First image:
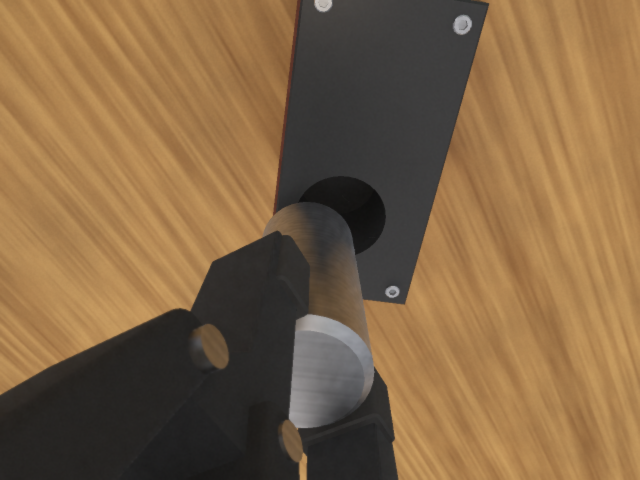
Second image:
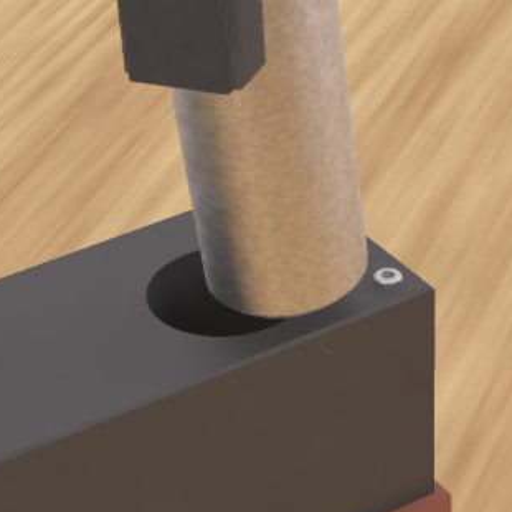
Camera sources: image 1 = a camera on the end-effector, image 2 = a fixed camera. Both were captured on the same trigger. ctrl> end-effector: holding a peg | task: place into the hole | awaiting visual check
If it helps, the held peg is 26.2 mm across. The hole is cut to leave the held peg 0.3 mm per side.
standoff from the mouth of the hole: 4.9 mm
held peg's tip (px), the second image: [287, 275]

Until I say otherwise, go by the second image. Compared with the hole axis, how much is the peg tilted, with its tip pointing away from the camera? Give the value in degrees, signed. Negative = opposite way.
2

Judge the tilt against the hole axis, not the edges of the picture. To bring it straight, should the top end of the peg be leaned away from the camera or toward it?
Lean it 2 degrees away from the camera.
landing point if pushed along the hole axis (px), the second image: [289, 300]

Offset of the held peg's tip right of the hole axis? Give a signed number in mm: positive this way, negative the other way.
10.0

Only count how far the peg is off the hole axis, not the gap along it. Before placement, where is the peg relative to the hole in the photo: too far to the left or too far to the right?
It's too far to the right.
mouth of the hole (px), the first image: [340, 218]
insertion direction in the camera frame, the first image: [0.00, -0.49, 0.87]

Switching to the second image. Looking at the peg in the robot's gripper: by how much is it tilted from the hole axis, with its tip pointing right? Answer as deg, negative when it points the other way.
5
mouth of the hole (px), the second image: [226, 289]
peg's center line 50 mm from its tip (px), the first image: [304, 342]

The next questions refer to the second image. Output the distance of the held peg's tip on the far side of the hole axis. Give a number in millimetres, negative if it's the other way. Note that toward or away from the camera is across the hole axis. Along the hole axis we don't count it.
-4.5
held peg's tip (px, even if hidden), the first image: [307, 242]
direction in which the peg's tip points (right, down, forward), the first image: [-0.01, -0.41, 0.91]
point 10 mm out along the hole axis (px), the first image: [341, 234]
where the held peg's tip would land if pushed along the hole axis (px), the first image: [307, 234]
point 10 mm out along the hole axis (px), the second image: [222, 238]
